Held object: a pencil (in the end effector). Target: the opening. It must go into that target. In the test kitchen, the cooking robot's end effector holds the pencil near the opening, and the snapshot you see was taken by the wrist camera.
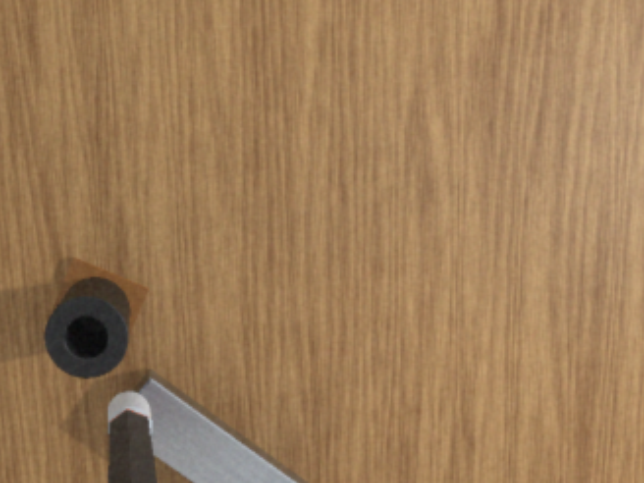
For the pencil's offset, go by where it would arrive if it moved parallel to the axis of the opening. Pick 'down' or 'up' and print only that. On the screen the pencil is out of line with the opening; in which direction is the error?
down
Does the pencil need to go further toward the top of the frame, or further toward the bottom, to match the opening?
Further toward the top
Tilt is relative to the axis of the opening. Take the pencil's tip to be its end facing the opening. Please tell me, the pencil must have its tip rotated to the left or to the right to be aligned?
To the right.
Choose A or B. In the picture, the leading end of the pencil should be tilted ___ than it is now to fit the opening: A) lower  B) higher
A
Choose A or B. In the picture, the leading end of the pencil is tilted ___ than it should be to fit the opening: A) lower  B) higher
B
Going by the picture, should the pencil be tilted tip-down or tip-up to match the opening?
tip-down
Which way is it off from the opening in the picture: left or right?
Right
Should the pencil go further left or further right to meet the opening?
left
